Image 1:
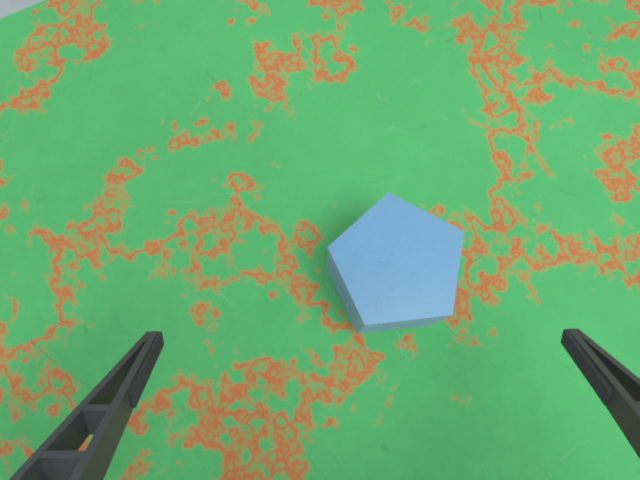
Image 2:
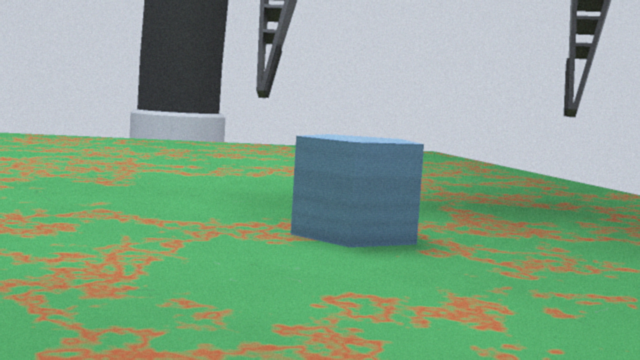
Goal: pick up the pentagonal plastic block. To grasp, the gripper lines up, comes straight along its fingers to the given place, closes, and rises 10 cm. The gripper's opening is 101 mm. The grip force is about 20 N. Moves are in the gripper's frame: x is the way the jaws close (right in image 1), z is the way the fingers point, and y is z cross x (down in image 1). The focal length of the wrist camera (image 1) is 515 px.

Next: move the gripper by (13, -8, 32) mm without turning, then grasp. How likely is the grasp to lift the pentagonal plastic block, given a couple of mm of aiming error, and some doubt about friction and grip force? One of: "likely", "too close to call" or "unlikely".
likely

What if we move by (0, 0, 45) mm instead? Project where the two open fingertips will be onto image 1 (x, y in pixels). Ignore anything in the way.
(200, 257) and (504, 255)
